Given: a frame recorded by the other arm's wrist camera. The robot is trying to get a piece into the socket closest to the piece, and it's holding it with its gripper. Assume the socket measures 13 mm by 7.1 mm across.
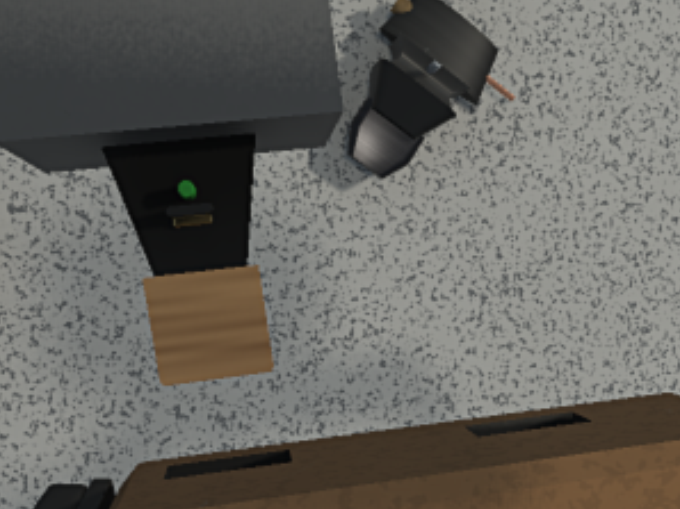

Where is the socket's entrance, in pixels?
(229, 464)
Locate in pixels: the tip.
(219, 376)
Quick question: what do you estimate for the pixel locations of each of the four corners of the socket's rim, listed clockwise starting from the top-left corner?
(167, 465), (289, 449), (292, 462), (163, 479)
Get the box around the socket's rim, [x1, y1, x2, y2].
[163, 449, 292, 479]
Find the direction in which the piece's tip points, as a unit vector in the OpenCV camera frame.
[0.12, 0.98, 0.18]
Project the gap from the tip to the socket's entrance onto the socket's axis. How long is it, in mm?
9.2 mm
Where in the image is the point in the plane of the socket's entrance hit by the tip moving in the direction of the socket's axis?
(231, 461)
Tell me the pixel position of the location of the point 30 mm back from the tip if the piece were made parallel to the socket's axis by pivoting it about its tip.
(175, 76)
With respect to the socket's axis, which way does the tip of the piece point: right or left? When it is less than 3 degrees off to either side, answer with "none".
none
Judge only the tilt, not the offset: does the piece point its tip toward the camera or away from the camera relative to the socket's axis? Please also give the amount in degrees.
toward, 2 degrees
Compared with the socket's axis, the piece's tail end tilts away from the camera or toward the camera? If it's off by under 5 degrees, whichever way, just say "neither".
neither
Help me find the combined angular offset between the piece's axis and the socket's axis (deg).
2 degrees
